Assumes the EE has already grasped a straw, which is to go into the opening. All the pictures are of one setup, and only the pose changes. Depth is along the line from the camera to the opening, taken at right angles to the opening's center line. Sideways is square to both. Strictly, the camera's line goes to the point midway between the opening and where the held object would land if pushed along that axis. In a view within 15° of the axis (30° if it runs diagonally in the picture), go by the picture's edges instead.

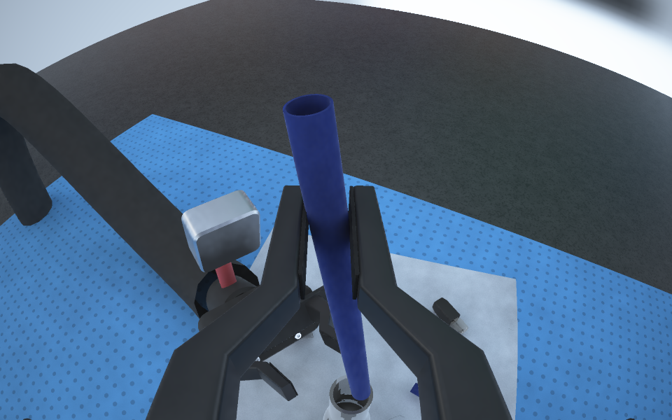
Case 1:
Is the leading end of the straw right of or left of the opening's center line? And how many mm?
5 mm right

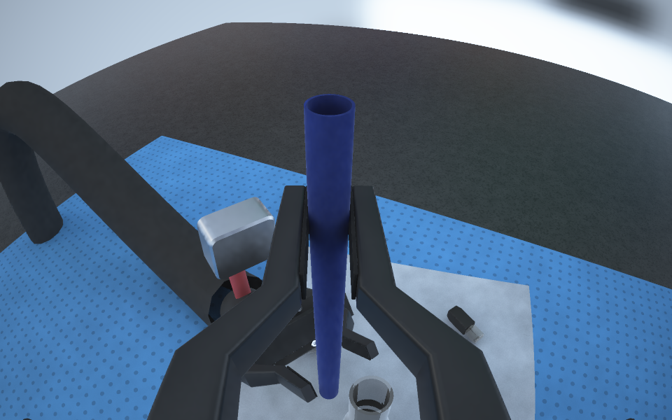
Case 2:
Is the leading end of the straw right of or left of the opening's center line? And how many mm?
22 mm left
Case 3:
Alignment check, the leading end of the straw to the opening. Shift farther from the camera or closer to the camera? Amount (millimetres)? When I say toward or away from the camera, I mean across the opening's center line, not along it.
1 mm closer
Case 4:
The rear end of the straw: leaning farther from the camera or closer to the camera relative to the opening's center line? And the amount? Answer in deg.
4 deg closer

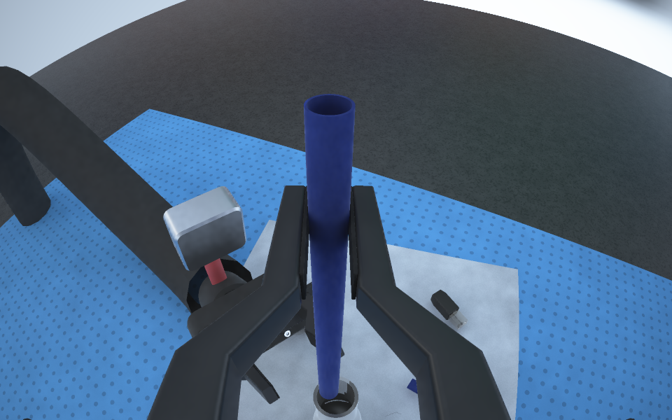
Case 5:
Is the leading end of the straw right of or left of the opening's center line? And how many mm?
3 mm left
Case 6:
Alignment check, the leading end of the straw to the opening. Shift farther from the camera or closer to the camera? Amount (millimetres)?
4 mm closer
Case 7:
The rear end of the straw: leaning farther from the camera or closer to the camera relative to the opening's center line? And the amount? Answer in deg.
2 deg farther

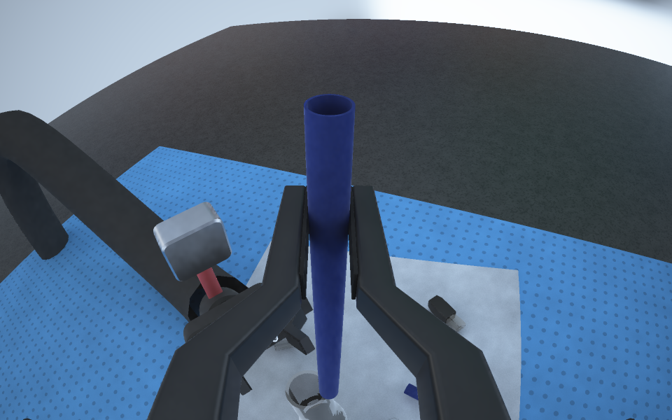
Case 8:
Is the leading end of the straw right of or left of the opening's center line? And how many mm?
10 mm right
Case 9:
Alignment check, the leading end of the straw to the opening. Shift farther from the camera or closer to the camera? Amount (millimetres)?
6 mm farther
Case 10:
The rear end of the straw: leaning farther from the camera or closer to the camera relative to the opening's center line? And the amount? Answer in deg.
6 deg closer

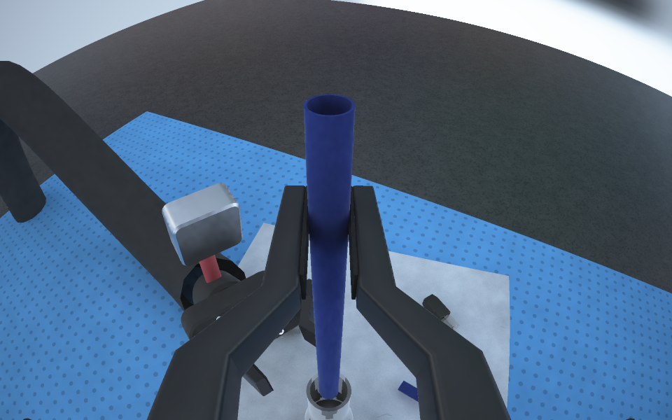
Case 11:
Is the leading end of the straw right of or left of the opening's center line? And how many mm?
0 mm
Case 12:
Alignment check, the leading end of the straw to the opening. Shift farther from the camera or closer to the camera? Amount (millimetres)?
0 mm
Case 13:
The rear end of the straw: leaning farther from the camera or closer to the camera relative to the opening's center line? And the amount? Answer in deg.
0 deg

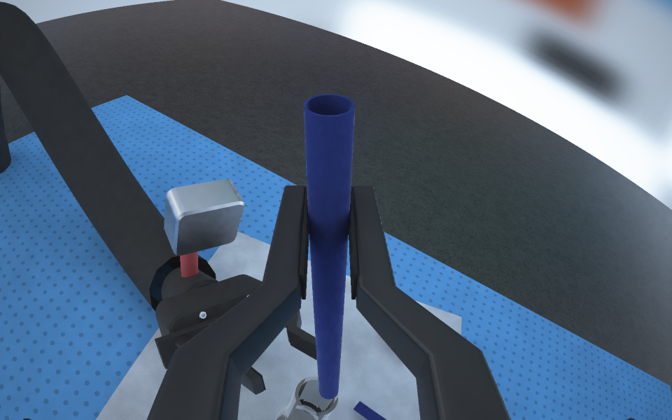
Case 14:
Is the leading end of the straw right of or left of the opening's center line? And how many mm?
4 mm right
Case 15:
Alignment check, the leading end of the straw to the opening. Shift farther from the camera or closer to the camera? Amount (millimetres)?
3 mm closer
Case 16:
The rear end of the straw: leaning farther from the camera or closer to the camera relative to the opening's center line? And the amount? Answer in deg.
10 deg closer

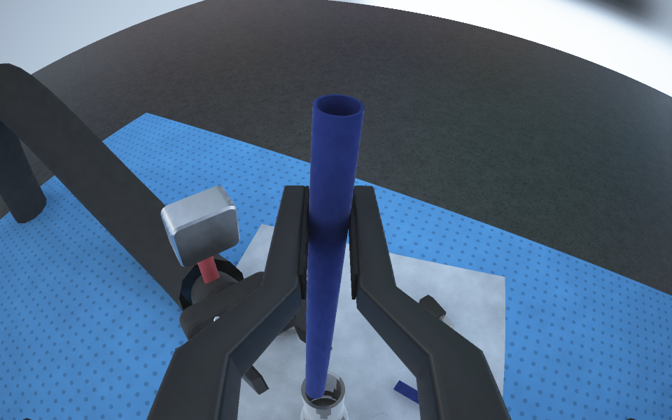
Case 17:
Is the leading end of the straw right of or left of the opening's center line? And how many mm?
4 mm left
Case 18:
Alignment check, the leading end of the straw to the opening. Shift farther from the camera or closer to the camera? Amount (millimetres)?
2 mm farther
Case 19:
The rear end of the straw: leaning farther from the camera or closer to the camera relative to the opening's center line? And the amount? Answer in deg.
0 deg

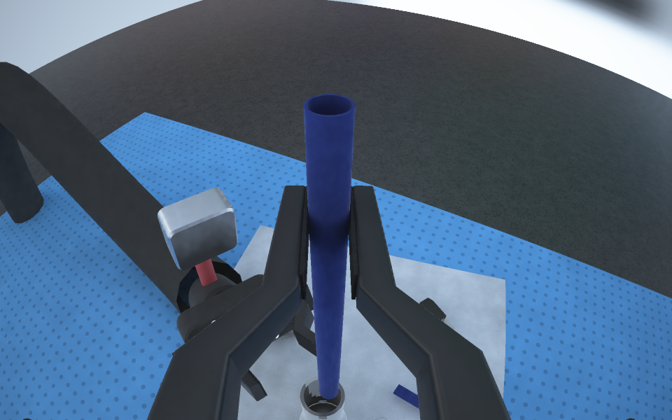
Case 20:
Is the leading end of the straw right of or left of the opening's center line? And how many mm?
3 mm right
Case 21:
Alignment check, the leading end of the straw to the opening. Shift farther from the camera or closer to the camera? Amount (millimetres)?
2 mm closer
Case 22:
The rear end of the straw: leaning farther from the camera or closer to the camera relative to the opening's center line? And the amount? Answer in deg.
0 deg
